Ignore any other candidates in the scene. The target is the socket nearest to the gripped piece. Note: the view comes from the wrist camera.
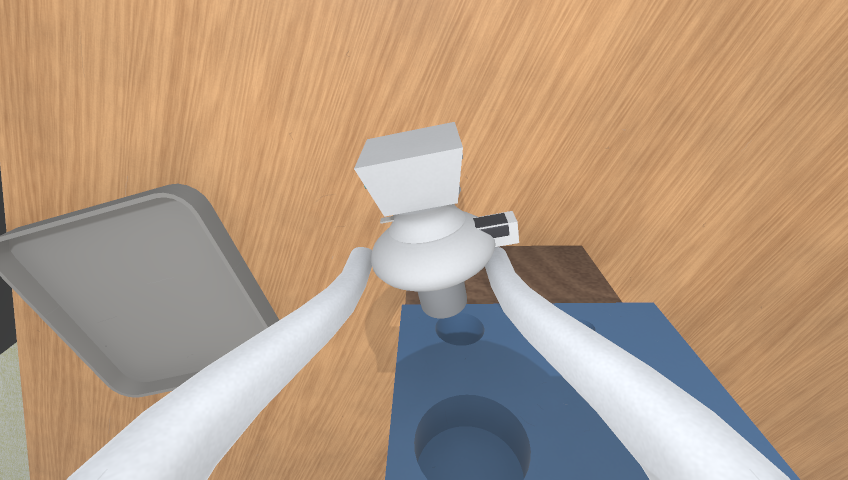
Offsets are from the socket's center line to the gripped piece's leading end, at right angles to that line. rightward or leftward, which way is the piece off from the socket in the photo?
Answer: leftward
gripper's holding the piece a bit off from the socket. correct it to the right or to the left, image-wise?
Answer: to the right
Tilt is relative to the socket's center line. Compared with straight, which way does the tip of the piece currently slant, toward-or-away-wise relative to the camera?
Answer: Away from the camera
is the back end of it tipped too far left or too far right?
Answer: left
